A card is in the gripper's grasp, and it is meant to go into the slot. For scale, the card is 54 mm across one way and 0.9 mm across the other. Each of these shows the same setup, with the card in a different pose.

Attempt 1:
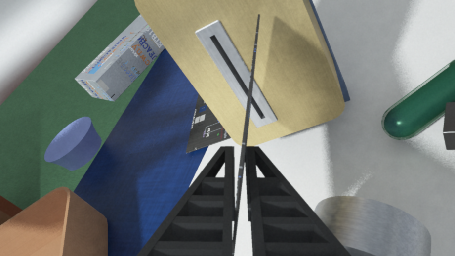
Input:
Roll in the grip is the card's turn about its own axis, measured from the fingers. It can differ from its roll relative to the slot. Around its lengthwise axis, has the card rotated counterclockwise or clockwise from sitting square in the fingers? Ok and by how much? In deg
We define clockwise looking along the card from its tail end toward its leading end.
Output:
clockwise, 2 deg

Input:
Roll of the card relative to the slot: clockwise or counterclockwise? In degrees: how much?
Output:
clockwise, 31 deg

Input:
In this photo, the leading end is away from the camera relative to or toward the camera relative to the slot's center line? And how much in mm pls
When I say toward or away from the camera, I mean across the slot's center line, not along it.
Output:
toward, 11.3 mm

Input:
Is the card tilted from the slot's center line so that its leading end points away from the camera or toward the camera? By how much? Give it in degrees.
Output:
toward, 2 deg

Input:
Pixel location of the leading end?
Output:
(253, 68)

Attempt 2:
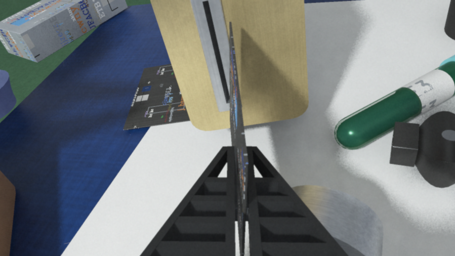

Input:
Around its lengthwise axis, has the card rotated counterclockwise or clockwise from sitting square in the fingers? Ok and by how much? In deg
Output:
0 deg

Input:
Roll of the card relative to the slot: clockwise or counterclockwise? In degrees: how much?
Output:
clockwise, 10 deg

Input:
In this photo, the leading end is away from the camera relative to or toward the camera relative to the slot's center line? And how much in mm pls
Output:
away, 5.9 mm

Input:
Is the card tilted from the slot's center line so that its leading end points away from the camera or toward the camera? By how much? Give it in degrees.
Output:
away, 1 deg

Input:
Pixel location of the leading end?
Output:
(230, 76)

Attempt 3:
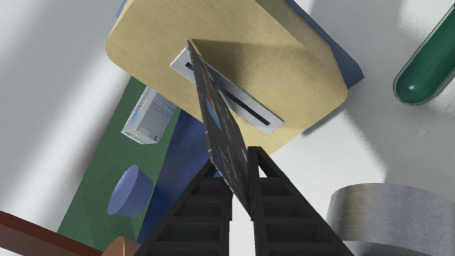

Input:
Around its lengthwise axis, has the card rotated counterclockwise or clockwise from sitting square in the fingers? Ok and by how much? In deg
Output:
counterclockwise, 25 deg

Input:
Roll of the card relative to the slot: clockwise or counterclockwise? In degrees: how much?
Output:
clockwise, 23 deg

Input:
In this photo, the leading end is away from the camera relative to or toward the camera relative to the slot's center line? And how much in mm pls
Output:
toward, 6.2 mm

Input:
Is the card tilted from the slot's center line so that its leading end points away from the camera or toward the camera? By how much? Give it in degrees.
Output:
away, 7 deg

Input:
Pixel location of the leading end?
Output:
(215, 86)

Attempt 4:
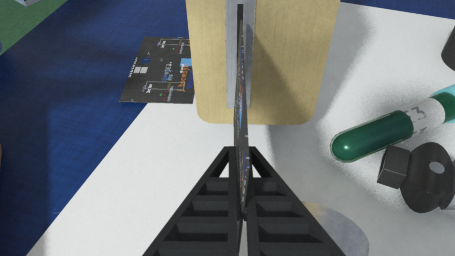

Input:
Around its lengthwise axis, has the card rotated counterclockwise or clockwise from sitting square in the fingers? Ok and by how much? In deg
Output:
clockwise, 3 deg

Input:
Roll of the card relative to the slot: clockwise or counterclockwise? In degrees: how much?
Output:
clockwise, 3 deg

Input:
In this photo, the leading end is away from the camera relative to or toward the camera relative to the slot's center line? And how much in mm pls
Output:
away, 3.3 mm

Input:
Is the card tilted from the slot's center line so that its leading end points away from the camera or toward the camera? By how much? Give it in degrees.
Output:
away, 5 deg

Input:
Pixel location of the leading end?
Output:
(237, 74)

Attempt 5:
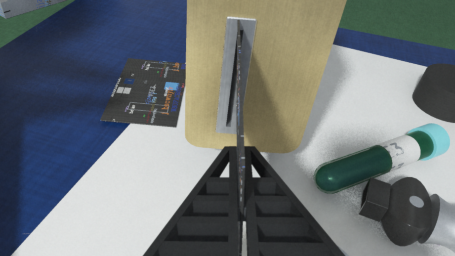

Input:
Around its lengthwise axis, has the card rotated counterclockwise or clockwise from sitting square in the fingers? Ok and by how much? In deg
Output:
0 deg

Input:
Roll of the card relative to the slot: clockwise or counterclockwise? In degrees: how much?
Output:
counterclockwise, 6 deg

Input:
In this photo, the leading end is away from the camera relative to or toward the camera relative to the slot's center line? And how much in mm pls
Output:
toward, 5.5 mm

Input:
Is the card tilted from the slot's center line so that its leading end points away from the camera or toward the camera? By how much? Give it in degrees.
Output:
0 deg

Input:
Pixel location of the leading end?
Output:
(237, 74)

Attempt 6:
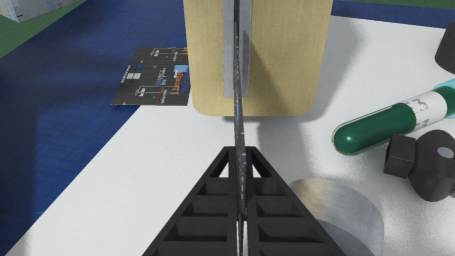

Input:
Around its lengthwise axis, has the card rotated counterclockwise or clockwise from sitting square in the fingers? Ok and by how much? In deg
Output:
0 deg

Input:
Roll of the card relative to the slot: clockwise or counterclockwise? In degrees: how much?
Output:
0 deg

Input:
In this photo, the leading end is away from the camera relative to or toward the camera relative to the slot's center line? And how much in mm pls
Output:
away, 14.5 mm

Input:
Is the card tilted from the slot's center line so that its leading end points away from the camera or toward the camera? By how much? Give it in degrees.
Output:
0 deg

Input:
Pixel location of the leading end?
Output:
(235, 76)

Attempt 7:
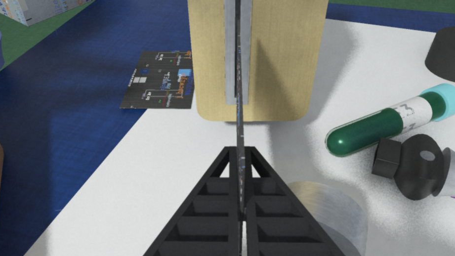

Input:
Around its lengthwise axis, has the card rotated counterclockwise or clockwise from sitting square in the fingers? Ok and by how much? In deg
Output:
0 deg

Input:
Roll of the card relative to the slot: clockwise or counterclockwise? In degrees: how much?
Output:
0 deg

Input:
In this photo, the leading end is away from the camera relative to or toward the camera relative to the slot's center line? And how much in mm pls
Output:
0.0 mm

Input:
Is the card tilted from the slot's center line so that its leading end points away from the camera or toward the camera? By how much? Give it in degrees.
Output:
0 deg

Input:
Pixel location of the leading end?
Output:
(237, 74)

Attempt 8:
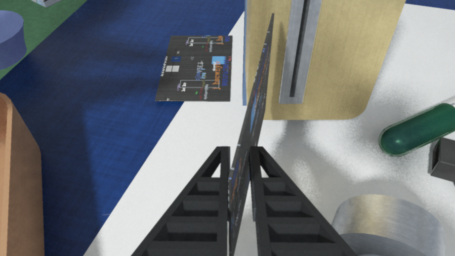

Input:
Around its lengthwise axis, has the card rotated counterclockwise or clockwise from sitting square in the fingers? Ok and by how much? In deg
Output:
0 deg

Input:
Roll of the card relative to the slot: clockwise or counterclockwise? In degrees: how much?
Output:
0 deg

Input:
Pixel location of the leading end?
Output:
(268, 67)
